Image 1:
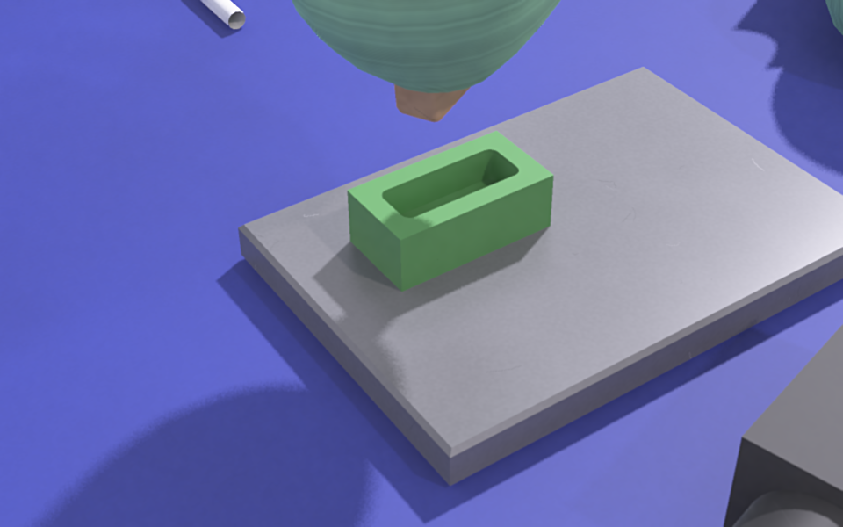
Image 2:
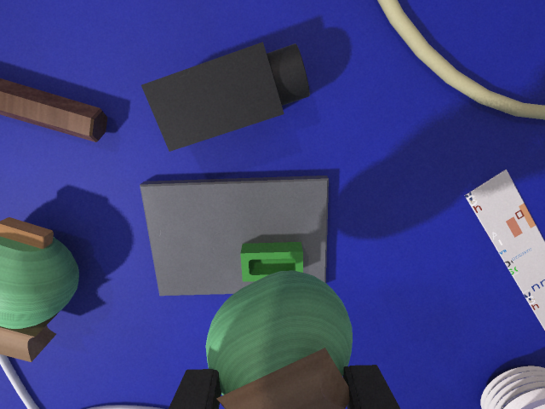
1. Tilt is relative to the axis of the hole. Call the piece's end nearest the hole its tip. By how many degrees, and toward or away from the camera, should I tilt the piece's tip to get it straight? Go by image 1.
3 degrees, toward the camera.
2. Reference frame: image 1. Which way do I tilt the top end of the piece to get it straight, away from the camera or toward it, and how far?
Away from the camera, 3 degrees
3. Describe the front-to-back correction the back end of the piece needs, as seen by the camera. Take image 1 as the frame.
Leaning away from the camera
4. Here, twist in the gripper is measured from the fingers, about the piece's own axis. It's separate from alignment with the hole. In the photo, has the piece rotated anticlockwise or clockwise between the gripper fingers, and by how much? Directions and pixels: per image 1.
It has rotated 26° anticlockwise between the fingers.
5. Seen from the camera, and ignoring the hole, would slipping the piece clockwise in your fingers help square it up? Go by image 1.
Yes
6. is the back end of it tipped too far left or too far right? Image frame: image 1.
left
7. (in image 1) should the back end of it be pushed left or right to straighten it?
right
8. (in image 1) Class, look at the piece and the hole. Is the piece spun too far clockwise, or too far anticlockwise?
anticlockwise
